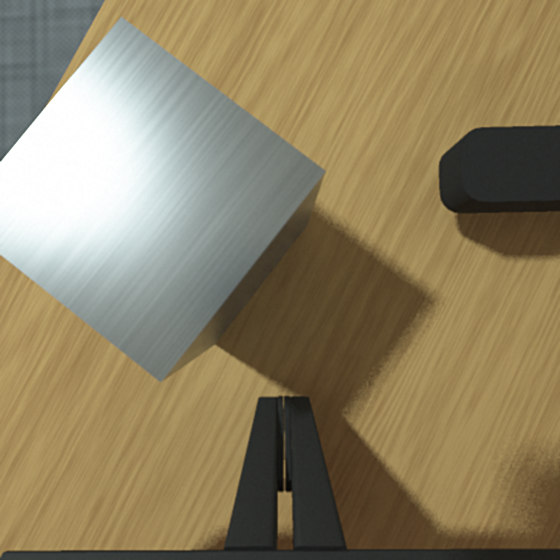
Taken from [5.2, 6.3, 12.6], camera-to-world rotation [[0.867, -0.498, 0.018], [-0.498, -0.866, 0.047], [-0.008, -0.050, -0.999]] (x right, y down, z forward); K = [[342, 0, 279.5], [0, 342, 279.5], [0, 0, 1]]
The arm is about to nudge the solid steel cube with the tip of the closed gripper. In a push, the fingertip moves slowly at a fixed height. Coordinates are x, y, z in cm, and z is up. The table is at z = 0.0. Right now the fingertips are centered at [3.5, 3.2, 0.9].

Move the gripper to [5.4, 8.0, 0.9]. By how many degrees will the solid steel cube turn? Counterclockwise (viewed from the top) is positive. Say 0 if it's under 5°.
18
